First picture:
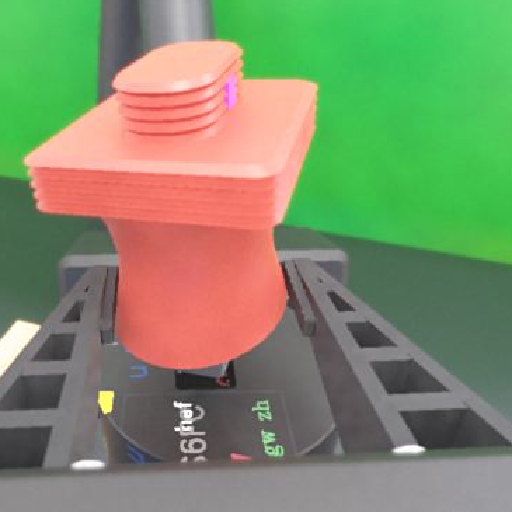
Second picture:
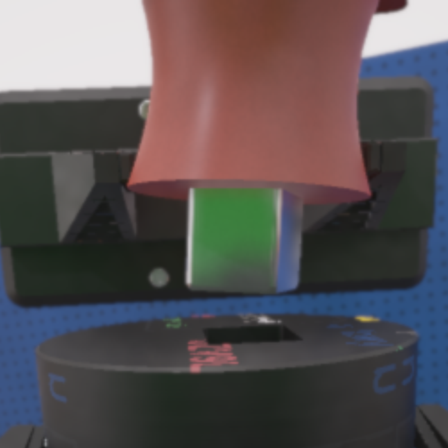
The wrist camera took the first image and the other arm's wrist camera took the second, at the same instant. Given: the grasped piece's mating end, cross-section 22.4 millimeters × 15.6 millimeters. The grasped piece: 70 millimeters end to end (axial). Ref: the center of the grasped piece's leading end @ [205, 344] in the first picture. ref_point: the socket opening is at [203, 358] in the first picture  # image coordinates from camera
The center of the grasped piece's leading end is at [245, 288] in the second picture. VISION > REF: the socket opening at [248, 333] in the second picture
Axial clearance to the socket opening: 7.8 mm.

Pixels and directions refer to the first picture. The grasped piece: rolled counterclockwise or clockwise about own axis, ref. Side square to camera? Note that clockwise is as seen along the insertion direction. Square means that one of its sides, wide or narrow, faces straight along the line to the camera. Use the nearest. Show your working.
Across its leading end, its midline runs from [178, 340] to [232, 349]
Square to the camera, that would run from [176, 346] to [233, 342]
So it's rolled about 20° clockwise
Final answer: clockwise
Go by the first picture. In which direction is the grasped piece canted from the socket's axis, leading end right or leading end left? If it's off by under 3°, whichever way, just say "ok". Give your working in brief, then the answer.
Leading end at [205, 344]
50 mm back along its center line: [189, 163]
If it were straight, that would be at [207, 162]
The difference has a component of 17.9 px left
At about 4.87 px/mm, that's 17.9 / 4.87 = 3.7 mm
Its rear end leans asin(3.7 / 50) = 4° that way, so its leading end points right
Final answer: right
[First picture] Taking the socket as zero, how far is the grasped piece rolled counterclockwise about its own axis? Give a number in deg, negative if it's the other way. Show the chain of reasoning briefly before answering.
Across its leading end, its midline runs from [178, 340] to [232, 349]
Matched to the socket, that would run from [176, 346] to [233, 342]
So it's rolled about 20° clockwise
Final answer: -20
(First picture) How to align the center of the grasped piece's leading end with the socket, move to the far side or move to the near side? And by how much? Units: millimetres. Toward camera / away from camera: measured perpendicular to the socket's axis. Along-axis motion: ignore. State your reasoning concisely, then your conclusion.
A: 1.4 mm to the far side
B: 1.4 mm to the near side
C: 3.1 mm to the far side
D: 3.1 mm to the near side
The first picture: leading end at [205, 344], socket at [203, 358]
The second picture: leading end at [245, 288], socket at [248, 333]
Let g be the gap along the axis, d the offset away from the first picture's camera, and s the offset to the right in the first picture
s ≈ 0.3 mm
In the first picture it looks 3.5 mm out along the axis: 0.73 g + 0.69 d = 3.5
In the second picture it looks 8.1 mm out along the axis: 0.99 g - 0.13 d = 8.1
Solving: g = 7.8 mm, d = -3.1 mm
Final answer: C
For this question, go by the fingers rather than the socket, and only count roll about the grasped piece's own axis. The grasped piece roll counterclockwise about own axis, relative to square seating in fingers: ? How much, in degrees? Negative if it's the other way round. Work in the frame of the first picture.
-21
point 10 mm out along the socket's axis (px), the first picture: [204, 330]
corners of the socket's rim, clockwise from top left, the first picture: [174, 332], [228, 330], [237, 388], [175, 389]
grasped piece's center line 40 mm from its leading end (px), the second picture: [257, 42]
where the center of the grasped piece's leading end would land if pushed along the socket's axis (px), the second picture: [246, 331]
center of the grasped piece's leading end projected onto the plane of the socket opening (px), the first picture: [204, 366]
